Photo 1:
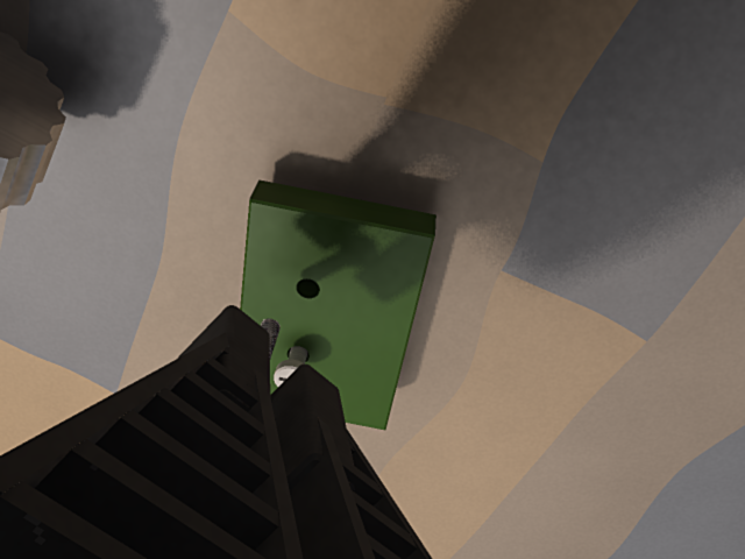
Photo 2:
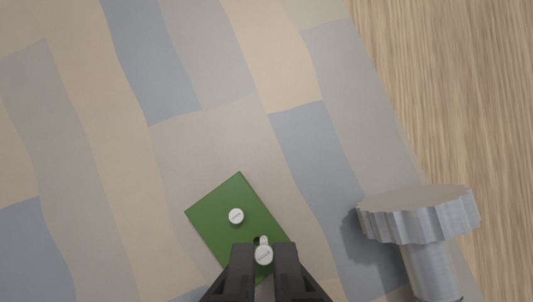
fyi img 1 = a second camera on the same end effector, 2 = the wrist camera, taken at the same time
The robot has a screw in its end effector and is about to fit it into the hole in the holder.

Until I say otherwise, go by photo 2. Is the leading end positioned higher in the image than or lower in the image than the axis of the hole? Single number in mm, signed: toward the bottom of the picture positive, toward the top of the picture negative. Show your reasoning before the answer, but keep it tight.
Leading end at [263, 239], hole at [257, 241]
Gap along the axis ≈ 9.4 mm
Pushed straight in, it lands at [263, 233]
Its miss has a component of 8.2 px toward the top of the picture
Scale that way ≈ 2.52 px/mm
Offset = 8.2 / 2.52 = 3.3 mm
Answer: -3.3
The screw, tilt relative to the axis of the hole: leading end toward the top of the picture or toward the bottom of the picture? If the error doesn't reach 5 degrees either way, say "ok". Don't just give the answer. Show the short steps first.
Leading end at [263, 239]
10 mm back along its center line: [263, 248]
If it were straight, that would be at [263, 248]
The difference has a component of 0.0 px toward the top of the picture
At about 3.15 px/mm, that's 0.0 / 3.15 = 0.0 mm
Its tail end leans asin(0.0 / 10) = 0° that way
Answer: ok
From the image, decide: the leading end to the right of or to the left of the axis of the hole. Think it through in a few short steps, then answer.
Leading end at [263, 239], hole at [257, 241]
Gap along the axis ≈ 9.4 mm
Pushed straight in, it lands at [263, 233]
Its miss has a component of 5.9 px to the right
Scale that way ≈ 2.45 px/mm
Offset = 5.9 / 2.45 = 2.4 mm
Answer: right
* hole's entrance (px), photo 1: [307, 288]
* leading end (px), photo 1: [270, 326]
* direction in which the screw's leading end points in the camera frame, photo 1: [0.10, -0.55, 0.83]
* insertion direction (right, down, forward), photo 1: [0.10, -0.55, 0.83]
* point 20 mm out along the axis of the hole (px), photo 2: [256, 259]
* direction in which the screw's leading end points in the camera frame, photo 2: [-0.02, 0.08, 1.00]
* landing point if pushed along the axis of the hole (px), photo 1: [283, 290]
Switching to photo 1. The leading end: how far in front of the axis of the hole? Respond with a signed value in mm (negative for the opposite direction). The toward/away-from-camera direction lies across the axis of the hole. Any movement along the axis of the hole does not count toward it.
-1.7
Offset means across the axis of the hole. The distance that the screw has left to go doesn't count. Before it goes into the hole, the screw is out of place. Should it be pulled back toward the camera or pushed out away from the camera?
Pulled back
